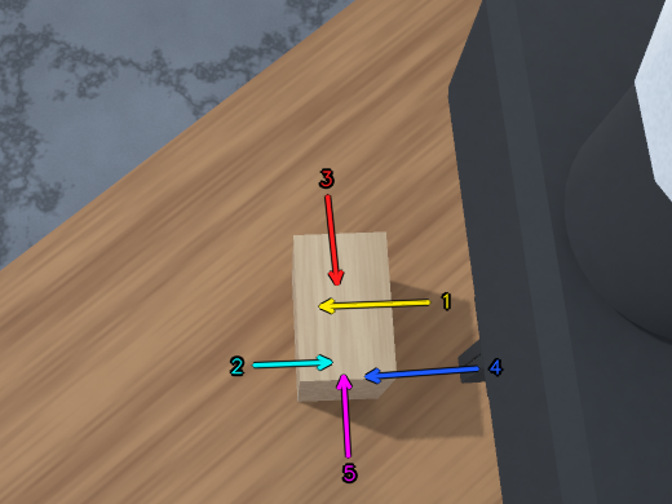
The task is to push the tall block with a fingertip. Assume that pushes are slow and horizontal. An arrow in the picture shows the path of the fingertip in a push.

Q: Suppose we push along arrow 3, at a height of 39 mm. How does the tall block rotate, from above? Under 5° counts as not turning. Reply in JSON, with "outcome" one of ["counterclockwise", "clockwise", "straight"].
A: {"outcome": "straight"}
